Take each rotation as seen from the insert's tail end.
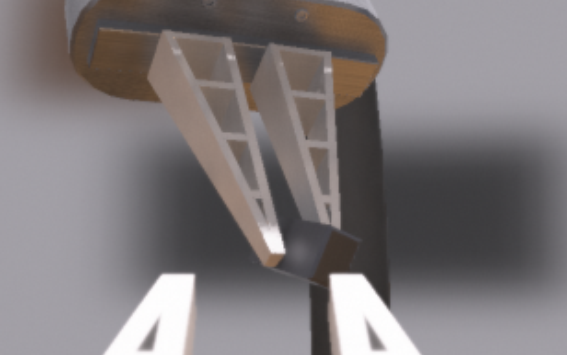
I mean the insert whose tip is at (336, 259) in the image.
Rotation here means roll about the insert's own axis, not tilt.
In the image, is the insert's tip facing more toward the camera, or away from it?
toward
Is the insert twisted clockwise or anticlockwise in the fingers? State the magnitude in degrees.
anticlockwise, 20°
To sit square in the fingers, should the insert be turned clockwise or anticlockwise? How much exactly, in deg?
clockwise, 20°
